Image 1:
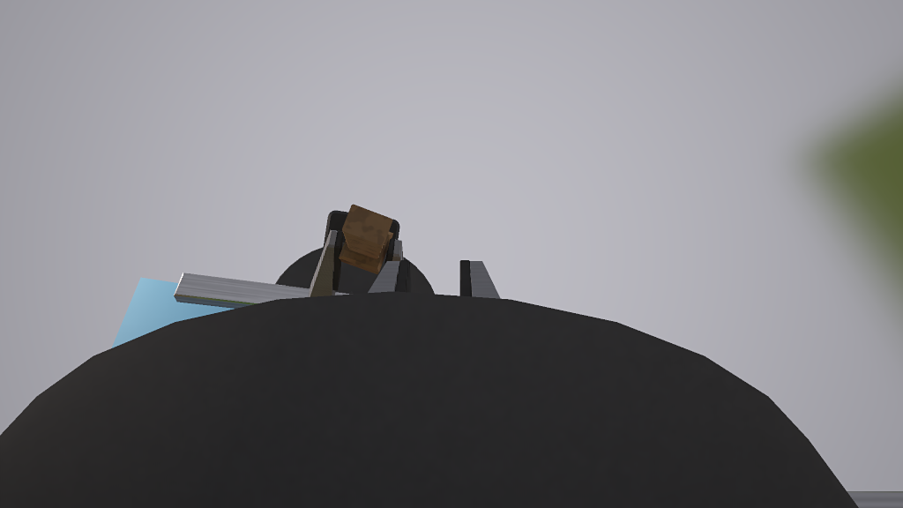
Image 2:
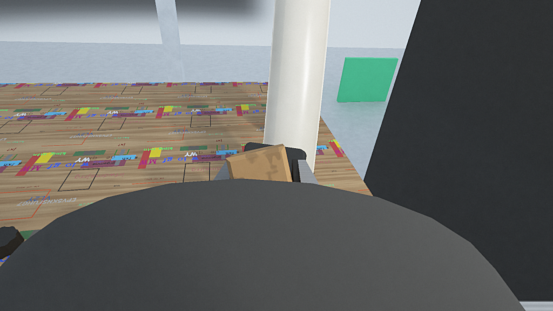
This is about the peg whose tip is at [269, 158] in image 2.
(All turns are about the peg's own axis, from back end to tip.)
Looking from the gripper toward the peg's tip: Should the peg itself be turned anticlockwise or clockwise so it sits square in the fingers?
Clockwise

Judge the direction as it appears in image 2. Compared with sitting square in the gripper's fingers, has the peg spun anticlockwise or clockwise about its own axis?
Anticlockwise

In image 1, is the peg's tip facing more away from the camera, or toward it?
Toward

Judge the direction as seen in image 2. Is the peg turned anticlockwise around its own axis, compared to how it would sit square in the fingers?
Yes
